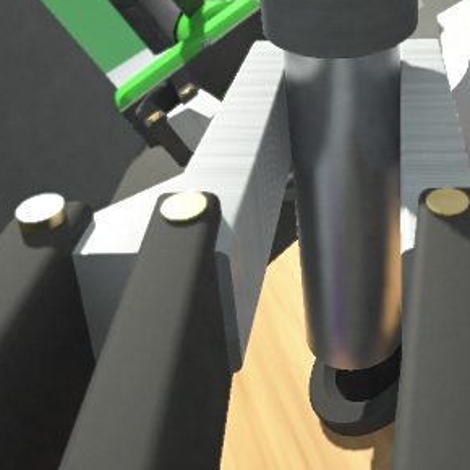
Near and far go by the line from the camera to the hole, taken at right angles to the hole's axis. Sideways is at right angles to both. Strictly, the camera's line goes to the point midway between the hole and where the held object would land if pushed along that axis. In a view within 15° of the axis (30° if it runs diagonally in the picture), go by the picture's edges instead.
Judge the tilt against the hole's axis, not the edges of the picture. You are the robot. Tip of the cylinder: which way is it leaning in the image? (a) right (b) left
b
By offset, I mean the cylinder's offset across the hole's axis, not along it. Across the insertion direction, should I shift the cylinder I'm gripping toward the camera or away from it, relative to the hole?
I should shift it away from the camera.
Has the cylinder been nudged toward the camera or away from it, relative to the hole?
Toward it
